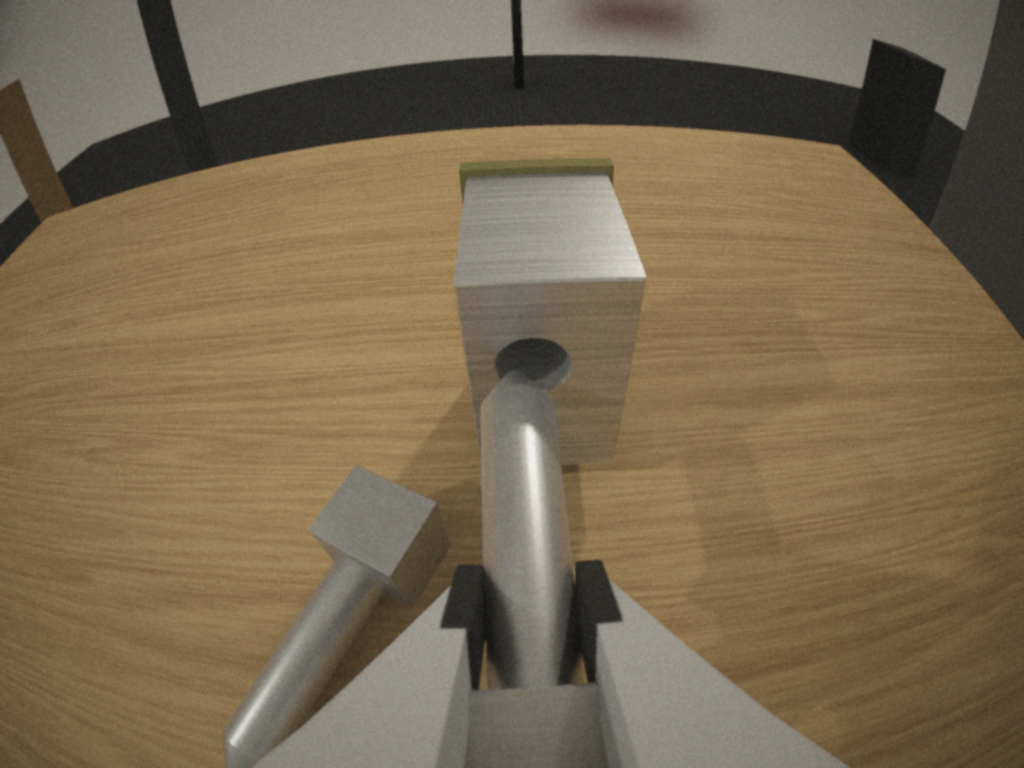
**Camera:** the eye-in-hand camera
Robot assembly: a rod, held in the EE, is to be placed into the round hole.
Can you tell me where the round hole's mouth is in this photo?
(532, 367)
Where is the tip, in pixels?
(514, 376)
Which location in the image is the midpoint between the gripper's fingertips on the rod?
(530, 593)
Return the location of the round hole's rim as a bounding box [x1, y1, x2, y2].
[495, 339, 569, 392]
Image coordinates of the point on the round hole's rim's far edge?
(533, 392)
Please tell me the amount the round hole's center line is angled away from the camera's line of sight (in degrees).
46 degrees
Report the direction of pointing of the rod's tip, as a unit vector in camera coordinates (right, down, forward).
[-0.05, -0.76, 0.65]
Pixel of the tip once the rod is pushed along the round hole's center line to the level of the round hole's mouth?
(514, 366)
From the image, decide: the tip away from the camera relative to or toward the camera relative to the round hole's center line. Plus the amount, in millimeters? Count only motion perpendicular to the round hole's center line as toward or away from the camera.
Toward, 0.6 mm
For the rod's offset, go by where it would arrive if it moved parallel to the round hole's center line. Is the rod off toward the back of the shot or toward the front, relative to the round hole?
Toward the front
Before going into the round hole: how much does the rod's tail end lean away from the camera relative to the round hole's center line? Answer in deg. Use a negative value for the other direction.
+1
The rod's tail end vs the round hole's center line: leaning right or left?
Right
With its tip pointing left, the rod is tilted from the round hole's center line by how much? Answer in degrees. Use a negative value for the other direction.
+2
